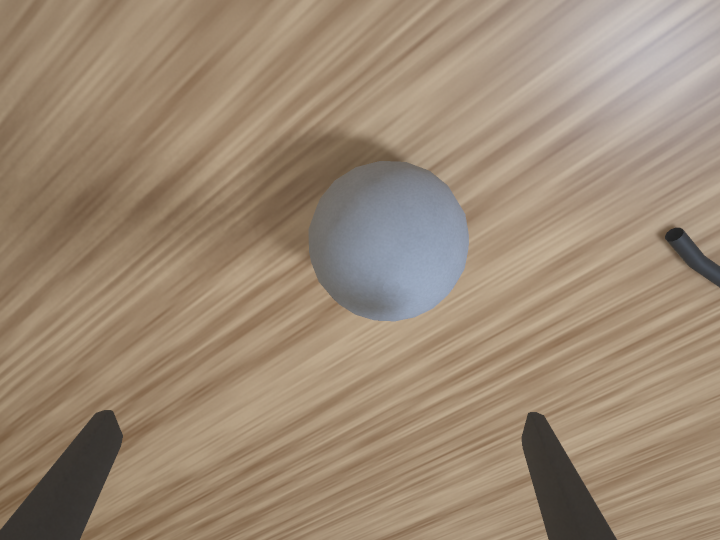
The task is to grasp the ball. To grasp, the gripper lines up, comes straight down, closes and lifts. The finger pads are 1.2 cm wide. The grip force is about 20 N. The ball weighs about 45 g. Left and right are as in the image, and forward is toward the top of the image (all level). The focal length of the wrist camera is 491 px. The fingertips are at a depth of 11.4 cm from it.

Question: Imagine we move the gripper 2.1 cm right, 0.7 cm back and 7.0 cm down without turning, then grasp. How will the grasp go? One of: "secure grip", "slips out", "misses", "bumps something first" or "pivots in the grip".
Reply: slips out
